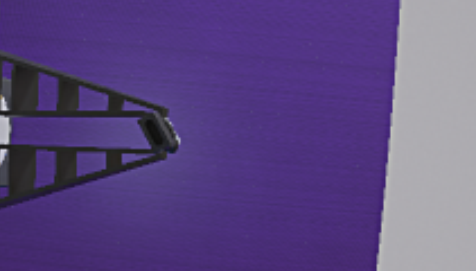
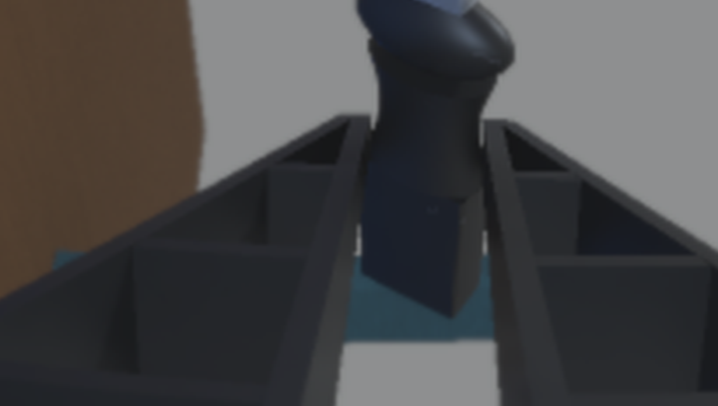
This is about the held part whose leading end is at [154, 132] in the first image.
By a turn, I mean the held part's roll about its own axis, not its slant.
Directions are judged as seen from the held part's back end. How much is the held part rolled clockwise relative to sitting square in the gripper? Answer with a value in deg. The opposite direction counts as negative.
+30
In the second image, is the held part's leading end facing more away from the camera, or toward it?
Away
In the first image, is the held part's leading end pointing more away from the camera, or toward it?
Toward
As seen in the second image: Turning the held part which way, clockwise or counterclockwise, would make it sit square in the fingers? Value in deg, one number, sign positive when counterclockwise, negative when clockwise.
+30
